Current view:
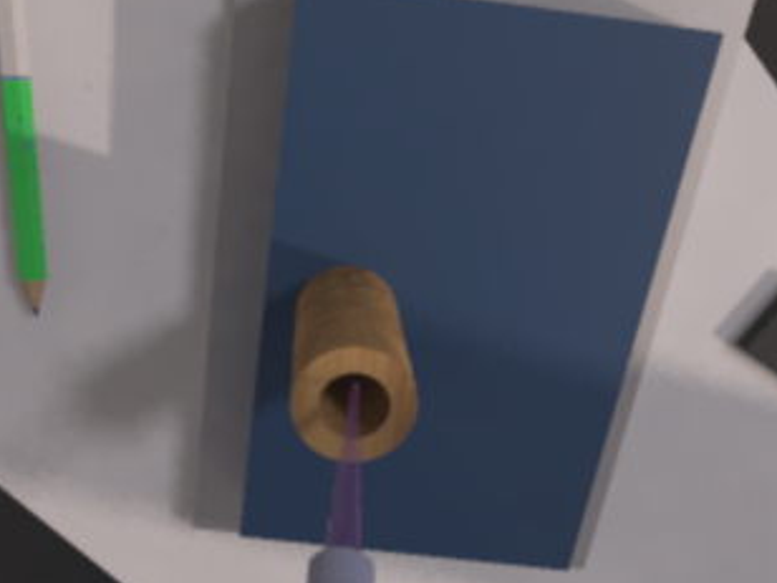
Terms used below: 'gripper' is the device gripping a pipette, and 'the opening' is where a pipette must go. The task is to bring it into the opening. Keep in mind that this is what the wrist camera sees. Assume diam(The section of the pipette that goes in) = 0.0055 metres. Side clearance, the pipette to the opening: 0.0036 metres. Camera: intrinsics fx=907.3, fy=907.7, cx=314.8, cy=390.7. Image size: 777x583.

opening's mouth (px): [353, 406]
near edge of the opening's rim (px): [351, 372]
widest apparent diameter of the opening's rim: 73 px
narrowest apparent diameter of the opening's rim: 66 px
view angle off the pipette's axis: 45.2°
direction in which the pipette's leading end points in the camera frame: [0.08, -0.71, 0.70]
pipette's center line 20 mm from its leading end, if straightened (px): [359, 439]
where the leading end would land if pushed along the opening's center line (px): [354, 383]
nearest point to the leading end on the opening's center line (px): [354, 406]

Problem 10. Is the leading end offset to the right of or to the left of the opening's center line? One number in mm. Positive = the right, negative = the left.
0.4

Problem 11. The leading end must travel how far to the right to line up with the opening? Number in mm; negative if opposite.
-0.4

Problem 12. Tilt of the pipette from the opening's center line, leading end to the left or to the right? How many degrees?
right, 6.4°

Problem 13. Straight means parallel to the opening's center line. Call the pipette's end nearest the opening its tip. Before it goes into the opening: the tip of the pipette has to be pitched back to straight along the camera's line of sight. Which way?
Away from the lens

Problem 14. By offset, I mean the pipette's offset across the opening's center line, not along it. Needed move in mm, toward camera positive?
-4.2 mm

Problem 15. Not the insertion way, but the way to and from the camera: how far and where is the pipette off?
4.2 mm too close to the camera
